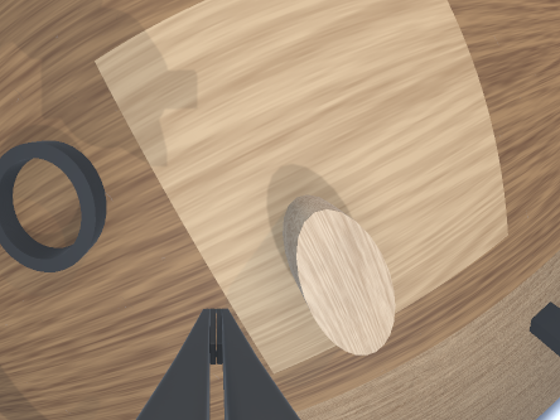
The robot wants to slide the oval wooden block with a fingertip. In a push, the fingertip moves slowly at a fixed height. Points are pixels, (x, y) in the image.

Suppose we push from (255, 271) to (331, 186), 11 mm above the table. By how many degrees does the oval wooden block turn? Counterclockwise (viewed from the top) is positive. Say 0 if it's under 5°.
-33
